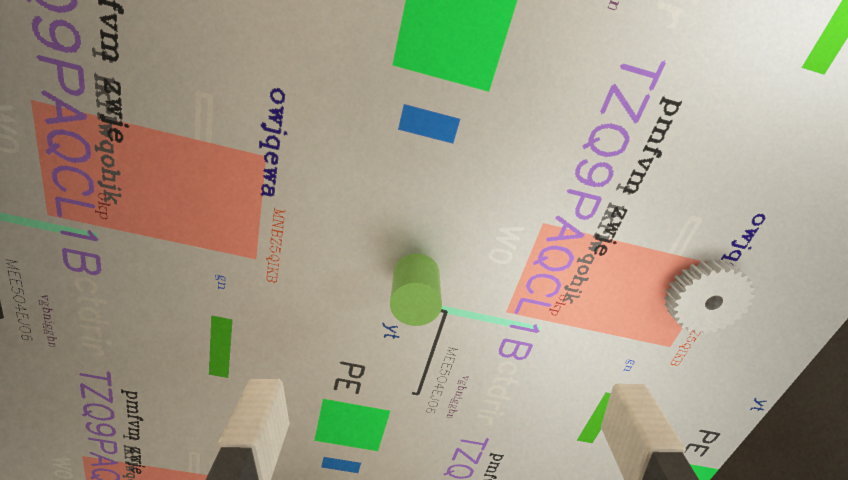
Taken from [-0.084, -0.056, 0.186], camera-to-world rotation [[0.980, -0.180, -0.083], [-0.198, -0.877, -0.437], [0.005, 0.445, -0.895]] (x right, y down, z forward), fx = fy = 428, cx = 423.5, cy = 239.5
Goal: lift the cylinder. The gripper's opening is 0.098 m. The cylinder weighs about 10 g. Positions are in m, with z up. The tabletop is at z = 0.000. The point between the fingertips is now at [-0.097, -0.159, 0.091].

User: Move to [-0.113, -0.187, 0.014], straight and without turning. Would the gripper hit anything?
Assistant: No

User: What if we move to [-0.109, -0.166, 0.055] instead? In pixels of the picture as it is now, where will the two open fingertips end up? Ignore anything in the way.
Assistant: [290, 347] and [540, 350]

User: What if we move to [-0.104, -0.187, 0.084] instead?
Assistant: [301, 446] and [580, 449]

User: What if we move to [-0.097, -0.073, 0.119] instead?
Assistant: [56, 155] and [664, 168]

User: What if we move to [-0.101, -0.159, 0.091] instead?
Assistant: [274, 402] and [594, 406]
